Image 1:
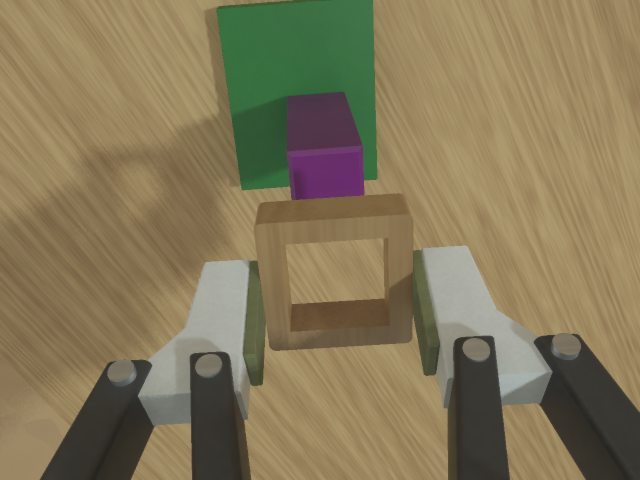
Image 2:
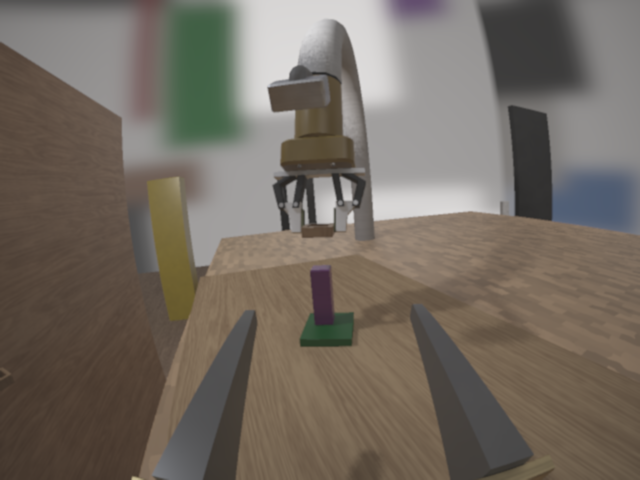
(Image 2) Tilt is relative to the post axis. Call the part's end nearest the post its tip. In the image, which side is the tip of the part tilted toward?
Left
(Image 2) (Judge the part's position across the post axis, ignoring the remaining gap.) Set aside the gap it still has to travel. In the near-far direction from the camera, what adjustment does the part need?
Move it nearer the camera.
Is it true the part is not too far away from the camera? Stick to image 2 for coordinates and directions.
No
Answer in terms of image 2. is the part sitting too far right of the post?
yes
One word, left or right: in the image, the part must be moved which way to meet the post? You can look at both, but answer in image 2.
left
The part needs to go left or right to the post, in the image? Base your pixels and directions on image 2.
Left
